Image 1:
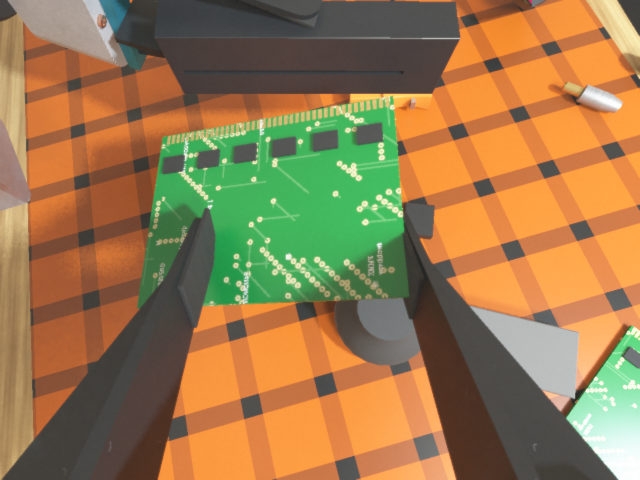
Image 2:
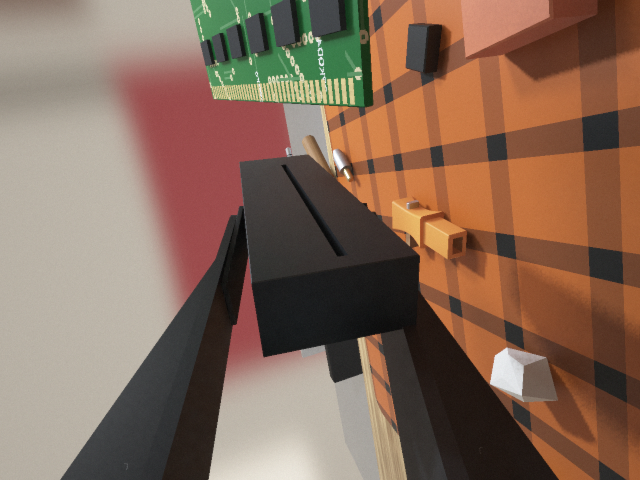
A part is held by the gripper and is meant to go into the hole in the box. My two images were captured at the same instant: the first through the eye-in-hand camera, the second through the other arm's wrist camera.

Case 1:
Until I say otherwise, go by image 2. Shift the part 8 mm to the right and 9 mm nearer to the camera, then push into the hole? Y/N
No. That move goes the wrong way. Tilt the part's rear end 3.5° to the right, pivoting on its leading end. Turn it 16.6° clockwise, as seen from its rear end. Move the part 8 mm to the right and 9 mm further from the camera. Then push it straight in.

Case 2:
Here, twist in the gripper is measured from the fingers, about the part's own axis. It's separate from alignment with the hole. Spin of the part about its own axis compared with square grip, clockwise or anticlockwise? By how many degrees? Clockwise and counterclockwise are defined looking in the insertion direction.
16.5° anticlockwise
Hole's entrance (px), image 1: (294, 72)
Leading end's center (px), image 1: (269, 118)
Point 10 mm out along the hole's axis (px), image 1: (294, 94)
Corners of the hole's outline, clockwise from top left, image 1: (187, 70), (400, 70), (398, 74), (189, 74)
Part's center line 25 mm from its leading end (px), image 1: (266, 183)
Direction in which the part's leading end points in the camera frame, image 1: [0.00, -0.95, 0.31]
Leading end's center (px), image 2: (261, 101)
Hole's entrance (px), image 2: (302, 193)
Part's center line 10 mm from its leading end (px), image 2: (253, 54)
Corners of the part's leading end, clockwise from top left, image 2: (215, 99), (219, 98), (365, 105), (356, 107)
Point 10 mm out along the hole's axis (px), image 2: (299, 159)
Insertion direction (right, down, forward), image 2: [0.06, 0.91, 0.41]
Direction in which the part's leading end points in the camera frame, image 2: [0.12, 0.89, 0.44]
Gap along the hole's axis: 26 mm
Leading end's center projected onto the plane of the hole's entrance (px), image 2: (274, 206)
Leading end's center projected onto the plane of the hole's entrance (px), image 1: (270, 55)

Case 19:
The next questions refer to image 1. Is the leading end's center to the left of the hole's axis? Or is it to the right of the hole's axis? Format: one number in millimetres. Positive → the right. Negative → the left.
-9

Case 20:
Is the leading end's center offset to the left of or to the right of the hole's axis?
Left

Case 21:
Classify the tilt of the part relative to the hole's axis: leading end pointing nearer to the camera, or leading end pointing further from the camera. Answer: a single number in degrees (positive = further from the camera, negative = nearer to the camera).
3.6

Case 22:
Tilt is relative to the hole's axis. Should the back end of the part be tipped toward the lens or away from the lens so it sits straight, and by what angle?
Away from the lens, 3.6°

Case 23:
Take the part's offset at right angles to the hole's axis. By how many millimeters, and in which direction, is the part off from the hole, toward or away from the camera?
8 mm toward the camera
